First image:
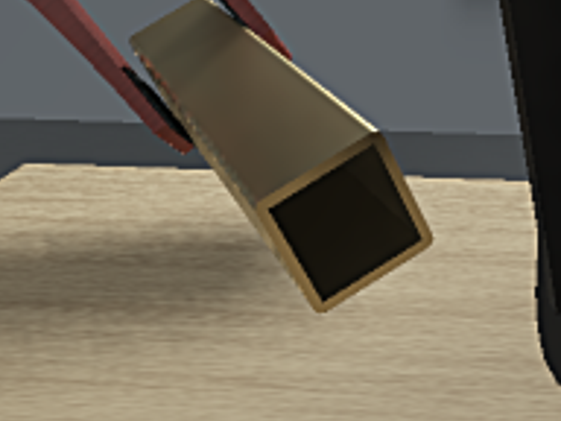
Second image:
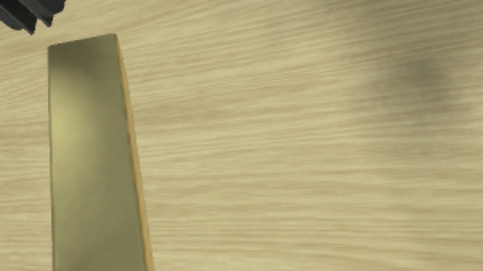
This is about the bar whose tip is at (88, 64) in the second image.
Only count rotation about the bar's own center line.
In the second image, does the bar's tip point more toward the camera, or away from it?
away

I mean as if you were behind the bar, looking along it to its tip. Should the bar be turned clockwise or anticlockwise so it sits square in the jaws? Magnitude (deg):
clockwise, 12°

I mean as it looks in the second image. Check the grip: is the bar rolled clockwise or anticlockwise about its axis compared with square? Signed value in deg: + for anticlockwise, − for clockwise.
12

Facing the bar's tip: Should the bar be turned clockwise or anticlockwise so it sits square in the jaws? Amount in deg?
anticlockwise, 12°

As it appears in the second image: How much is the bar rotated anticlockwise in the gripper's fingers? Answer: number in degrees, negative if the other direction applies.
12
